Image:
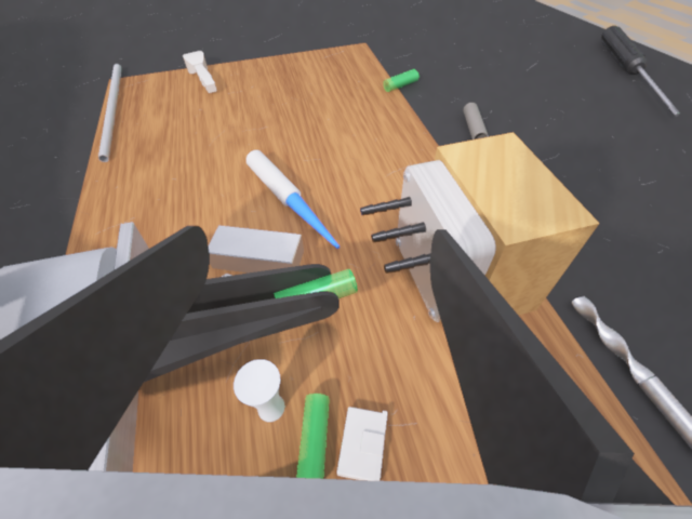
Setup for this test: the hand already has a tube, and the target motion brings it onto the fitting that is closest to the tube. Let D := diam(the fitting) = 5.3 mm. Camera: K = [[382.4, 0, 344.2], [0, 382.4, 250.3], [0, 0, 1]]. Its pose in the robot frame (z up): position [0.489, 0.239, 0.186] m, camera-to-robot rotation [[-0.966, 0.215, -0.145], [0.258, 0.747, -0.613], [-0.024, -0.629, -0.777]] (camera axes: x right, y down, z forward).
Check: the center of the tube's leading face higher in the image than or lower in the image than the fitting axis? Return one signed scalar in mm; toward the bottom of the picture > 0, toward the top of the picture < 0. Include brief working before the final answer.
Leading end at (353, 280), fitting at (385, 269)
Gap along the axis ≈ 14.4 mm
Pushed straight on, it lands at (384, 273)
Its miss has a component of 4.0 px toward the bottom of the picture
Scale that way ≈ 2.28 px/mm
Offset = 4.0 / 2.28 = 1.8 mm
Final answer: +1.8

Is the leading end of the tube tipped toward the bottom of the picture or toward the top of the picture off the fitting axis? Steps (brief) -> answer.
Leading end at (353, 280)
10 mm back along its center line: (331, 287)
If it were straight, that would be at (331, 285)
The difference has a component of 2.1 px toward the bottom of the picture
At about 2.31 px/mm, that's 2.1 / 2.31 = 0.9 mm
Its tail end leans asin(0.9 / 10) = 5° that way, so its leading end points toward the top of the picture
Final answer: Up

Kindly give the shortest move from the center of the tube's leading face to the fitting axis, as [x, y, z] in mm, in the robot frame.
[0.0, 0.1, 3.3]

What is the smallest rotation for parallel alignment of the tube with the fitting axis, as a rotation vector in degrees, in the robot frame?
[0, -1, -5]

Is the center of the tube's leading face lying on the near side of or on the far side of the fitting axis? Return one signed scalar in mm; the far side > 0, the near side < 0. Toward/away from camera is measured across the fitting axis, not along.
+2.8

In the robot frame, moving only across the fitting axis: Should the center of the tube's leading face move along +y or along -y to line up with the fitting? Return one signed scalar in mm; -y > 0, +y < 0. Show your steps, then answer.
Move toward the bottom of the picture ≈ -1.7 mm, along [0.00, 0.83, -0.56]
Move to the far side ≈ -2.8 mm, along [0.00, -0.56, -0.83]
y: -1.7 × 0.83 + -2.8 × -0.56 = 0.2 mm
Final answer: -0.2

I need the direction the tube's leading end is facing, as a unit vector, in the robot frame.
[-1.00, -0.09, 0.02]

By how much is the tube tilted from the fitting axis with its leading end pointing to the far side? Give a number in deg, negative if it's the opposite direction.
+2
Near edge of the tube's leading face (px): (355, 280)
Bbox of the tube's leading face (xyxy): [349, 268, 357, 292]
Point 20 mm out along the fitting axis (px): (340, 279)
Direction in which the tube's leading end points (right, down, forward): [0.94, -0.30, 0.18]
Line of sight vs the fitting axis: 76 degrees
